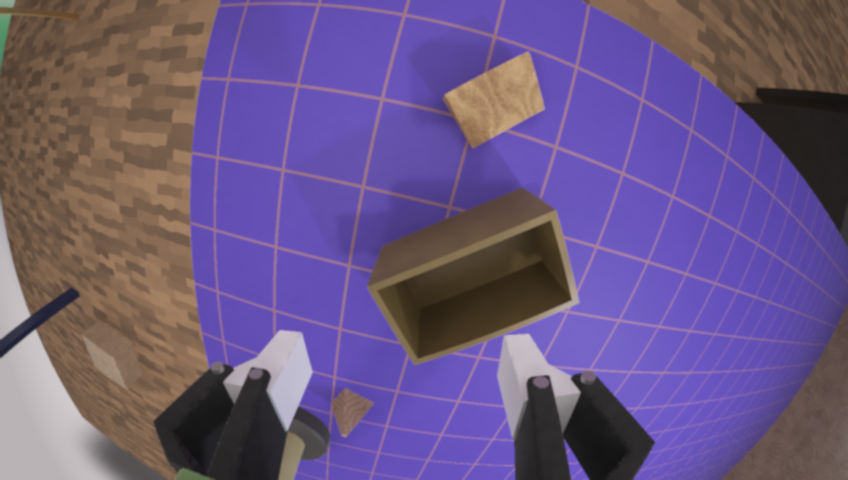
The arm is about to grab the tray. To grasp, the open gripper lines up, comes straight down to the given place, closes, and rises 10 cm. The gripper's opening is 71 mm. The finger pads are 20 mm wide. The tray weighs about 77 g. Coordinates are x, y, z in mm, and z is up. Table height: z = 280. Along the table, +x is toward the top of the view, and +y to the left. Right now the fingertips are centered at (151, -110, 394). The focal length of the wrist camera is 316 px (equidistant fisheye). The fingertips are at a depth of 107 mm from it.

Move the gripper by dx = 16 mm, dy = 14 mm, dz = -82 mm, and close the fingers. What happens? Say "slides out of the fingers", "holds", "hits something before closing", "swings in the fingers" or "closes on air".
hits something before closing

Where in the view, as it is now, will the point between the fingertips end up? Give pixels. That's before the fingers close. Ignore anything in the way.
(387, 238)

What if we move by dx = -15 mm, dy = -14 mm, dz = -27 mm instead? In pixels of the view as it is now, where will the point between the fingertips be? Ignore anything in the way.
(437, 345)

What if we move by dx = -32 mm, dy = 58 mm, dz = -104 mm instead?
(333, 292)
